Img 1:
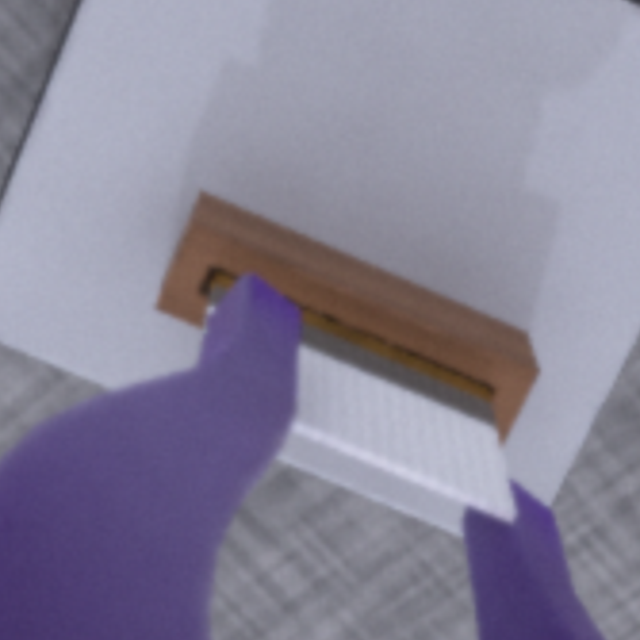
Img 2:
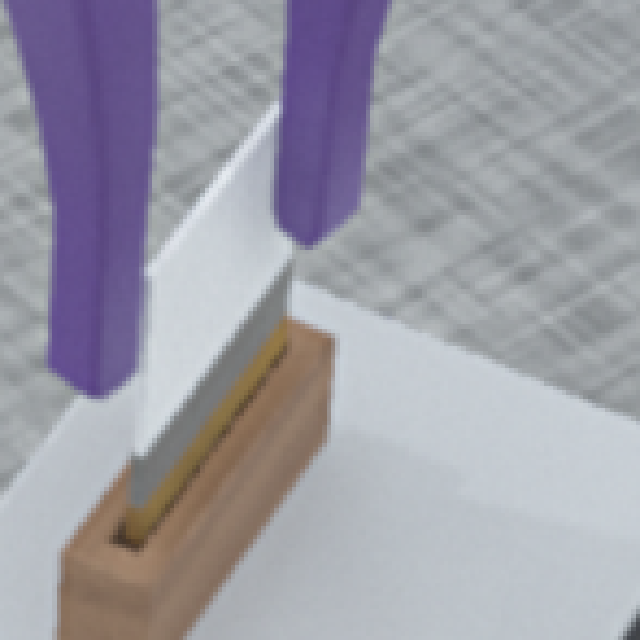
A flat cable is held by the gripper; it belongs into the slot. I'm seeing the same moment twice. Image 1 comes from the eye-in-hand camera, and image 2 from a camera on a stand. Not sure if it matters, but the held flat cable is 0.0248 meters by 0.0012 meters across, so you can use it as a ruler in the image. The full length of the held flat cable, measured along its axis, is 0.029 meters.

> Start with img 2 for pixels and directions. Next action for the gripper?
It's lined up and straight, so slide it straight in.
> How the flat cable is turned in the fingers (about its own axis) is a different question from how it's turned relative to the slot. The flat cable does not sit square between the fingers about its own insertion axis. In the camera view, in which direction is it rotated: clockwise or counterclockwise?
Counterclockwise
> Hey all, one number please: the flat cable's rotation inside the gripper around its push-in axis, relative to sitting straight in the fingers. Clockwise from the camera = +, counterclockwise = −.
-15°
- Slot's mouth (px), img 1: (348, 342)
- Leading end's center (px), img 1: (350, 337)
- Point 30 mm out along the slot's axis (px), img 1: (351, 458)
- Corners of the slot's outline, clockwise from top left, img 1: (210, 267), (495, 389), (482, 415), (198, 293)
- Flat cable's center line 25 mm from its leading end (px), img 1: (354, 431)
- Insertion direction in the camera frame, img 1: [0.02, -0.34, 0.94]
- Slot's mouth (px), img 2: (201, 438)
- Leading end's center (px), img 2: (207, 439)
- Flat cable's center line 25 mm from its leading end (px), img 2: (223, 216)
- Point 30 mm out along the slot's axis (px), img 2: (221, 167)
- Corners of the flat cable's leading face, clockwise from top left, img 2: (272, 338), (286, 344), (139, 544), (125, 538)
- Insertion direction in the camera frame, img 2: [-0.05, 0.70, 0.71]
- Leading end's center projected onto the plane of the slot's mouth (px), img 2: (207, 441)
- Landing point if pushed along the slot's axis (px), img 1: (350, 336)
